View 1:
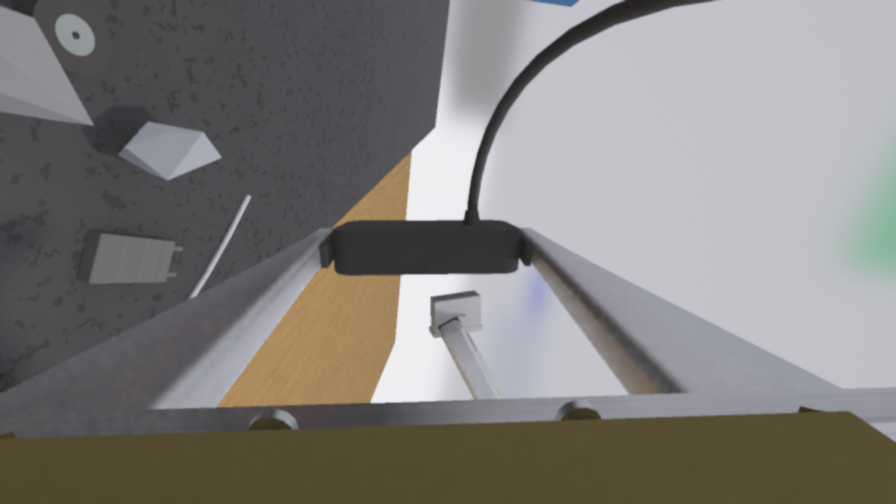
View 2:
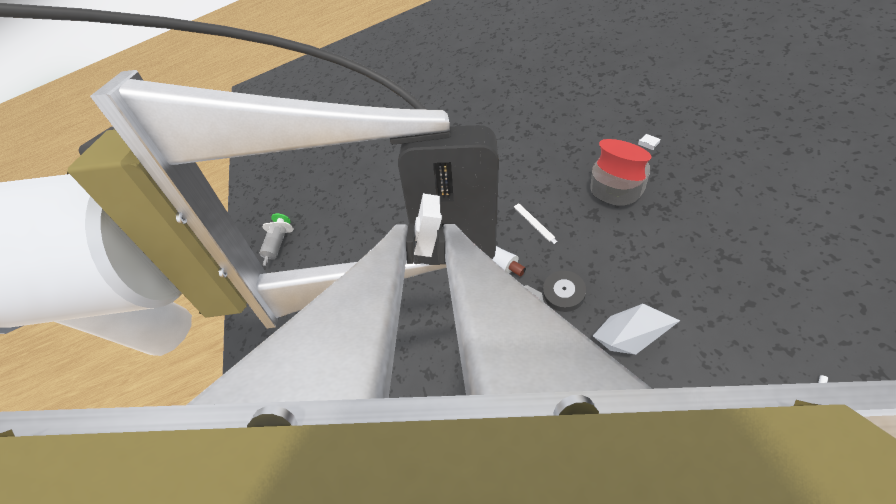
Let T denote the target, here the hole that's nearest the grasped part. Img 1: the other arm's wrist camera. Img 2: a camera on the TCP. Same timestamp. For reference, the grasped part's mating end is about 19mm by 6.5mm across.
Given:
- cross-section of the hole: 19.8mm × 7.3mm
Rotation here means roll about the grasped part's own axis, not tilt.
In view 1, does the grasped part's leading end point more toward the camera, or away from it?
Toward
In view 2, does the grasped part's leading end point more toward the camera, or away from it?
Away
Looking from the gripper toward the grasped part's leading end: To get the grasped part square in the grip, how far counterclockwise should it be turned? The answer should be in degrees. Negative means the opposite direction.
+11
